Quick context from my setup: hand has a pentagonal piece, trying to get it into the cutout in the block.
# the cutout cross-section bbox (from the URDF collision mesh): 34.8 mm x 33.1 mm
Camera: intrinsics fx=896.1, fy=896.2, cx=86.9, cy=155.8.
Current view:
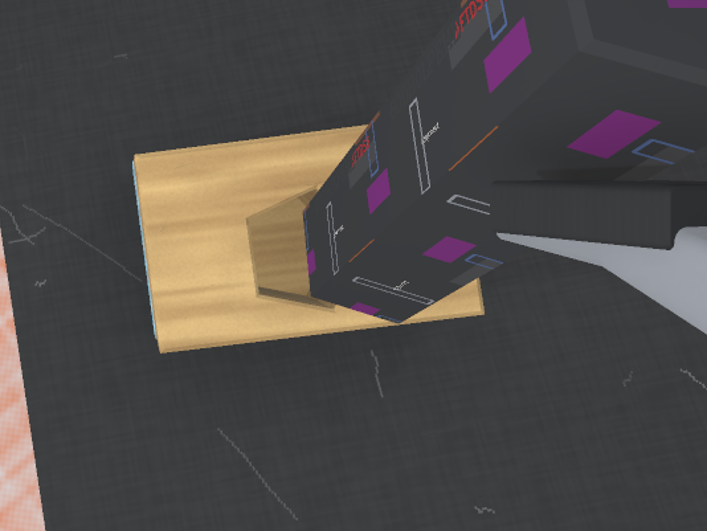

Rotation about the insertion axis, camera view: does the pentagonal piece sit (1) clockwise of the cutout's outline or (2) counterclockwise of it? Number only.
1
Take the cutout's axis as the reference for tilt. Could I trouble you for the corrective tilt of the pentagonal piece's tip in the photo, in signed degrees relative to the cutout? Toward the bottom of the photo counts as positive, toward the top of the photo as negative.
-18°
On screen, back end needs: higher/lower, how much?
Lower, 18°
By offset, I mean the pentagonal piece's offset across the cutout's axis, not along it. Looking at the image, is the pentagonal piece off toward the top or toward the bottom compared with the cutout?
It's off toward the top of the image.
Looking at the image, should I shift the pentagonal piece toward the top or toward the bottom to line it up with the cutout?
Shift it toward the bottom of the image.
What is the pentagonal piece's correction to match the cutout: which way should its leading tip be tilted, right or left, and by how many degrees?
Right, 3 degrees
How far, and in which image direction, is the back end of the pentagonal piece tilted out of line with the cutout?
3° to the right
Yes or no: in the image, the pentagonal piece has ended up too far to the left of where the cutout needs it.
No
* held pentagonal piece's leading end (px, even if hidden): x=365, y=254
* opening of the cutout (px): x=306, y=251
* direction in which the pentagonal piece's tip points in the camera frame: [-0.01, 0.37, 0.93]
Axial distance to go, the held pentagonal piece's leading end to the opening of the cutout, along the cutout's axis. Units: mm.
Hard to tell from nearly end-on: about 17 to 44 mm. A side view would help.
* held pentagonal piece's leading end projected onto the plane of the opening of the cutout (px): x=329, y=248
